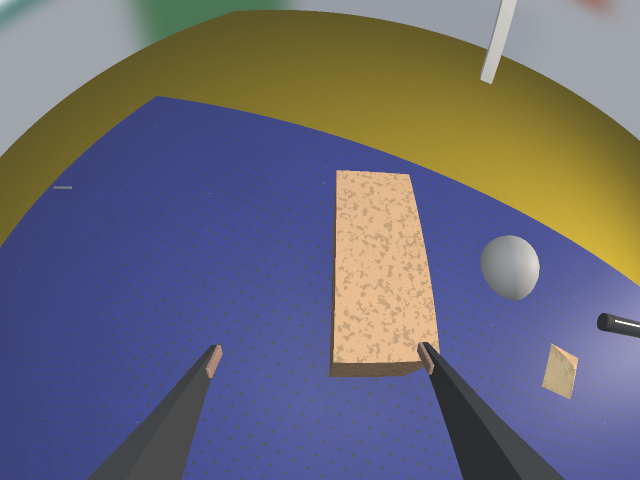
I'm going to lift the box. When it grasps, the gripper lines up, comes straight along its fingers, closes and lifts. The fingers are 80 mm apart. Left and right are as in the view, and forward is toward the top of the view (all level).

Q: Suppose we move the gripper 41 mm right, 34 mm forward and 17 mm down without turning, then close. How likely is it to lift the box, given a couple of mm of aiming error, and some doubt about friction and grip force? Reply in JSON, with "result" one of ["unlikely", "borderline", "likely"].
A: {"result": "borderline"}

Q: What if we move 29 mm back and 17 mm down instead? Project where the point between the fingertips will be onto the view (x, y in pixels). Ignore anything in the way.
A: [319, 422]

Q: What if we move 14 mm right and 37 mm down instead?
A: [346, 365]

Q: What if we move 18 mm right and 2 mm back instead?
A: [365, 355]
